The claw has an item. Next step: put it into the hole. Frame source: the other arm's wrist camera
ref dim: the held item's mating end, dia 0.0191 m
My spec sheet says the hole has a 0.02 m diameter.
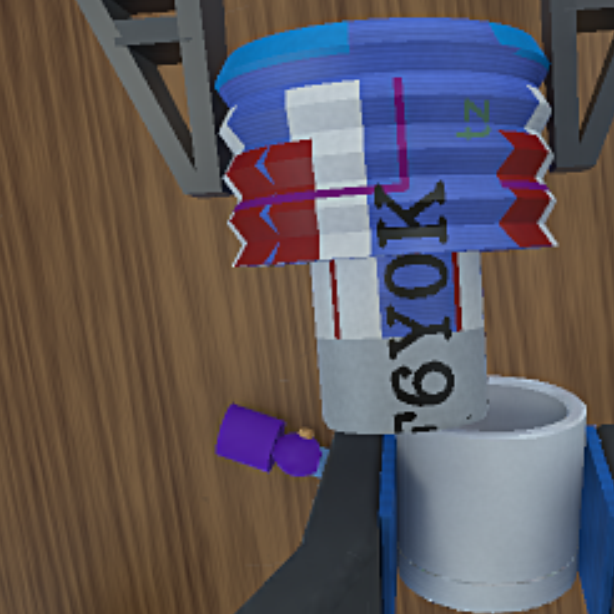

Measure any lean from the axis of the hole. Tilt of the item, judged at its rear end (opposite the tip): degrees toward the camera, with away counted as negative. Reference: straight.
-10°
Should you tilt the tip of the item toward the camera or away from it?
away
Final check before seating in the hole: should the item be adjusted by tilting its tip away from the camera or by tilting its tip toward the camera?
It should be adjusted by tilting its tip 10° away from the camera.
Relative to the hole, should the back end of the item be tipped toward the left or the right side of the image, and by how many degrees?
Toward the right side, 4 degrees
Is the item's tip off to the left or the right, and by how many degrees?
The right, 4°
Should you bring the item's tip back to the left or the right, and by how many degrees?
The left, 4°
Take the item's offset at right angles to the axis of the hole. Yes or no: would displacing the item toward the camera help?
No
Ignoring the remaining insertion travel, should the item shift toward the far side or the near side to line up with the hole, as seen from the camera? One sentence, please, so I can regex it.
It should shift toward the far side.
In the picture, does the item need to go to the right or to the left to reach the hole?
It needs to go to the right.
